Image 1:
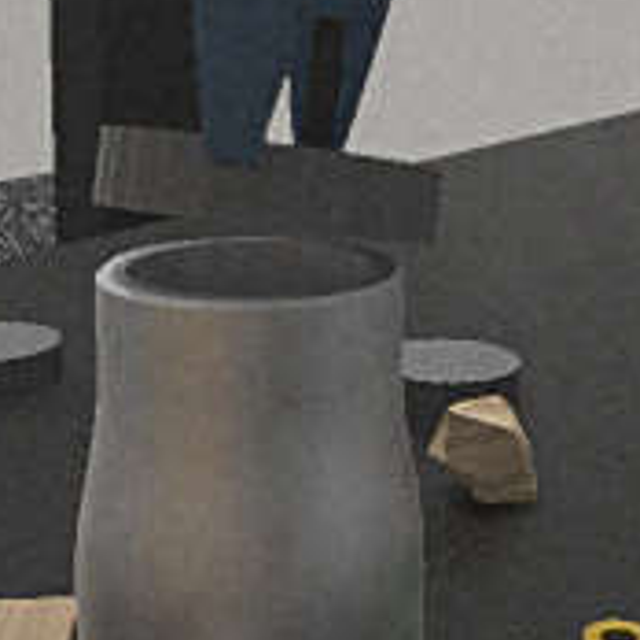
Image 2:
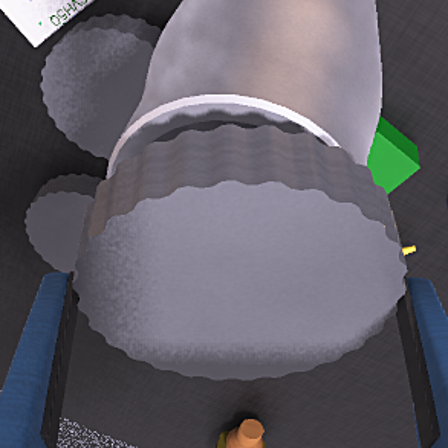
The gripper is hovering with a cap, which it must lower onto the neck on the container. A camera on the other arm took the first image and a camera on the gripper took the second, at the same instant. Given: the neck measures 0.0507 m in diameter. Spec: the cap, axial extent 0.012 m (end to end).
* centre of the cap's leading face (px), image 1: (266, 223)
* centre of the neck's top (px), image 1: (252, 265)
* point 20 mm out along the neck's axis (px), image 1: (251, 146)
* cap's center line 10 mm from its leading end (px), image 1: (273, 164)
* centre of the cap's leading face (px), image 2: (239, 246)
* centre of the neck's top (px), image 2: (232, 213)
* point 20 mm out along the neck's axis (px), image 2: (211, 291)
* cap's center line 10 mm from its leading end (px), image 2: (240, 290)
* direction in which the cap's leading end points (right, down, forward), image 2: [0.01, -0.69, 0.72]
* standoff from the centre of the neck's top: 6.7 mm
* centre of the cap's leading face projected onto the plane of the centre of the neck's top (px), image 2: (244, 222)
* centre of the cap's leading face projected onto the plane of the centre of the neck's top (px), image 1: (266, 263)
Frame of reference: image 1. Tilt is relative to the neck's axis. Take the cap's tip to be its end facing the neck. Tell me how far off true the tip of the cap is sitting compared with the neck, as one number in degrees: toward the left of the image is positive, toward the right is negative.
7°
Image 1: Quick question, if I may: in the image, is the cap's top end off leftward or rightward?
It is off 7° rightward.
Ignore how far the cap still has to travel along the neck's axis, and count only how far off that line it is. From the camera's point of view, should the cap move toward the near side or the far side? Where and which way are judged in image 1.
Toward the near side.
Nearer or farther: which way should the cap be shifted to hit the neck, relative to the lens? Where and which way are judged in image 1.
Nearer
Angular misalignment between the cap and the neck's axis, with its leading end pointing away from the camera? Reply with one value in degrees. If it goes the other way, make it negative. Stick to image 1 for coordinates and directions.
-9
